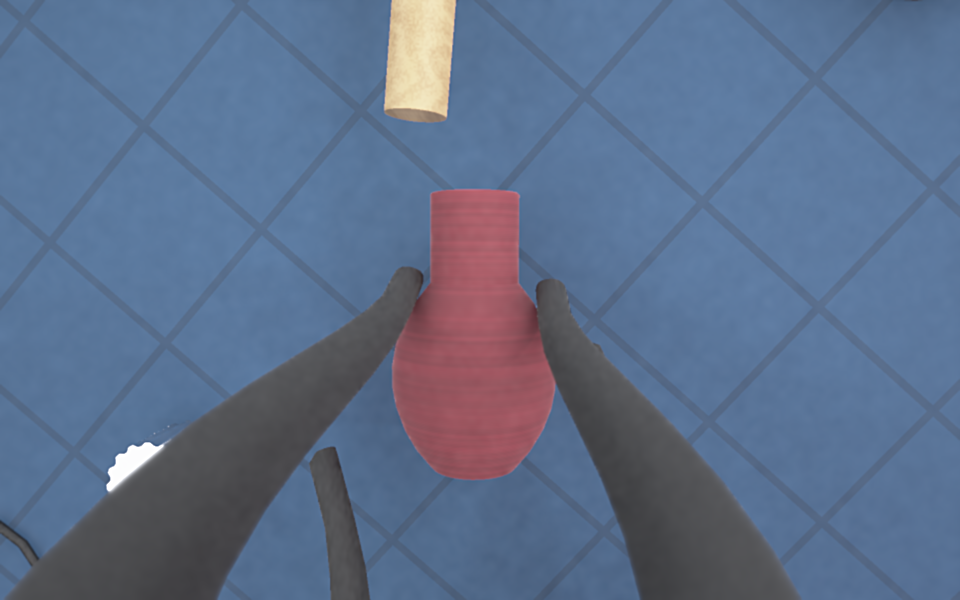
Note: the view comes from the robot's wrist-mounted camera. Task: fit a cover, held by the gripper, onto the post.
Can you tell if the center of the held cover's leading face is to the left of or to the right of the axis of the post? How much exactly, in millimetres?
15.0 mm right
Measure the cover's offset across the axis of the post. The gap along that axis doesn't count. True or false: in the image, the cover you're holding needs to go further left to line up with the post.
True
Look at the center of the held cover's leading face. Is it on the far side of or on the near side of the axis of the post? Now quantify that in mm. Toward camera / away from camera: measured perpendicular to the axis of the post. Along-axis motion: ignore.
1.1 mm to the near side
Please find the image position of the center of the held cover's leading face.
(474, 193)
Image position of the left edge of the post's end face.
(384, 112)
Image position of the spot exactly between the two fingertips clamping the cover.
(479, 283)
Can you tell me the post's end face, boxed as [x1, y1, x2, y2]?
[384, 107, 446, 122]
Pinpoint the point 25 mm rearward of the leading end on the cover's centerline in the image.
(474, 301)
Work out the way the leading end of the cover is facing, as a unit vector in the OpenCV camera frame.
[0.01, -1.00, -0.08]
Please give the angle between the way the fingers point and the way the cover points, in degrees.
73
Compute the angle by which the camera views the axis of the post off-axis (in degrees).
79
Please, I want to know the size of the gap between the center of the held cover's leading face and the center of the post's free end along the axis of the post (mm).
16.6
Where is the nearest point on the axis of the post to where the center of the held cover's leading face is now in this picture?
(410, 188)
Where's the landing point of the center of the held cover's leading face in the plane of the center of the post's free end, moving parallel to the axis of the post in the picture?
(480, 120)
